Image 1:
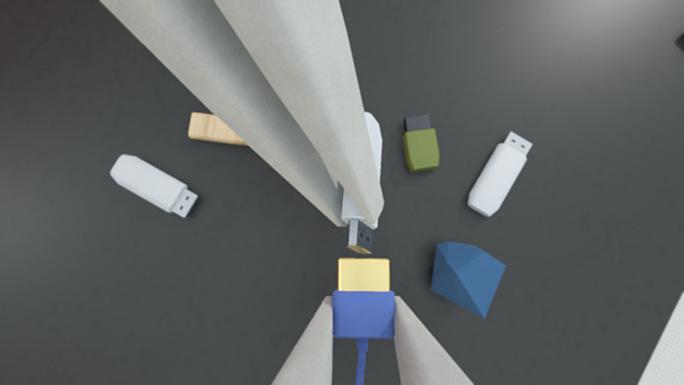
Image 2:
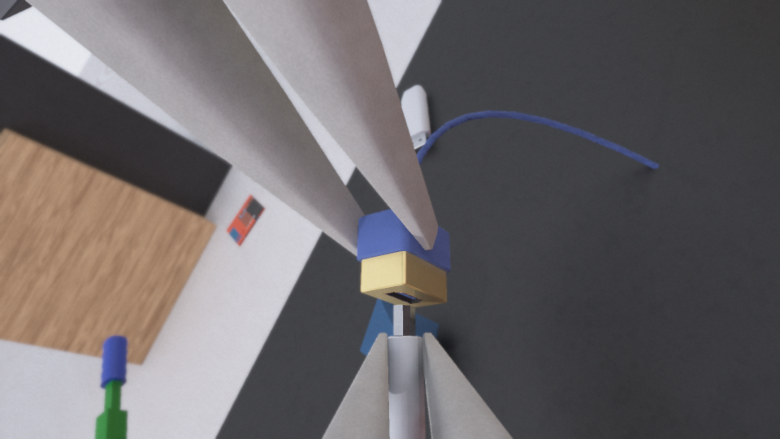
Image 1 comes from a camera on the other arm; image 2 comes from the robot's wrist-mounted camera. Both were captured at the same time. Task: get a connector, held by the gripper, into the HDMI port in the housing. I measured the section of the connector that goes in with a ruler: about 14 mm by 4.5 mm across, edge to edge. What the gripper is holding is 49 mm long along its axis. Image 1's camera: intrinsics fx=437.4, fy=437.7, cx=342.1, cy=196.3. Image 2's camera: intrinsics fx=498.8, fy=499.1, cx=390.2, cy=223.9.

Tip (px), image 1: (357, 249)
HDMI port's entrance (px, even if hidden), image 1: (362, 260)
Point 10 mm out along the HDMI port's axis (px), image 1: (362, 231)
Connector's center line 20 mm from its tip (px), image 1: (361, 193)
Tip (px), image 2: (405, 306)
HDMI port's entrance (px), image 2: (405, 297)
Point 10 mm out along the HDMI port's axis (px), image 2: (405, 330)
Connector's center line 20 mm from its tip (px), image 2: (406, 375)
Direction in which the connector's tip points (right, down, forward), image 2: [-0.01, -0.97, 0.26]
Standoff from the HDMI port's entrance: 3 mm
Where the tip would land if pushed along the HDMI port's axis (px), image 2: (405, 294)
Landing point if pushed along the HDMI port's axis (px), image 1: (357, 259)
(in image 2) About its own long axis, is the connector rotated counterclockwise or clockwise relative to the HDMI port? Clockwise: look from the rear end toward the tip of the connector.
Clockwise
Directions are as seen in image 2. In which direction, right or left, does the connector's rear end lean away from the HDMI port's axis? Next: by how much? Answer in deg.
0.7 degrees right
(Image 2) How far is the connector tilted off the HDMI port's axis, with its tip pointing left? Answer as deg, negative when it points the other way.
0.7
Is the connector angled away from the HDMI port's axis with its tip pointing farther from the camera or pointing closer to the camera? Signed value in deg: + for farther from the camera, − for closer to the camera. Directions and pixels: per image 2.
-7.7
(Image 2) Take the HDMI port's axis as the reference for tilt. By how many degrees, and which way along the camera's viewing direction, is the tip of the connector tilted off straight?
7.7° toward the camera
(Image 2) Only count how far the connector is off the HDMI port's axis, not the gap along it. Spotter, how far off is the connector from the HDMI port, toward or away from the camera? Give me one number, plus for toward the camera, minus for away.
+3 mm
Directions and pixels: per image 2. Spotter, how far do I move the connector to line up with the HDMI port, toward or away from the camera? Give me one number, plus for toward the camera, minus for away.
-3 mm
